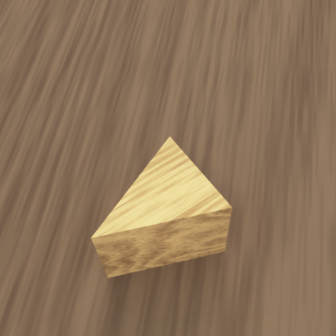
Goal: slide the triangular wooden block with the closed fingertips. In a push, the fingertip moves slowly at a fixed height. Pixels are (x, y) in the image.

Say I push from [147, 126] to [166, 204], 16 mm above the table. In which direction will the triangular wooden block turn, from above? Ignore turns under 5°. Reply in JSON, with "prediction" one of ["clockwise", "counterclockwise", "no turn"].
{"prediction": "clockwise"}
